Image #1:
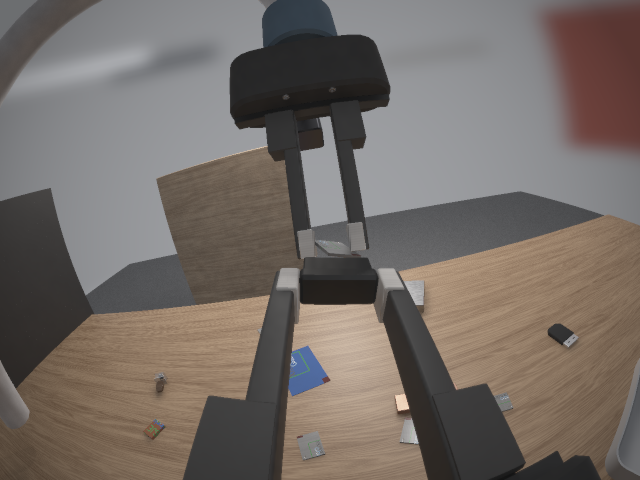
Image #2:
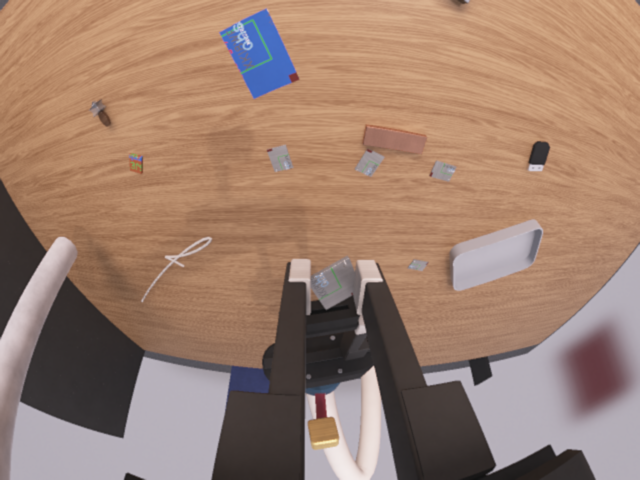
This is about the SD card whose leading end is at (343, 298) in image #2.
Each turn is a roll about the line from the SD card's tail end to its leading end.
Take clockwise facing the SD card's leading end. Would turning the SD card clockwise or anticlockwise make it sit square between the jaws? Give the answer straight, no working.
anticlockwise
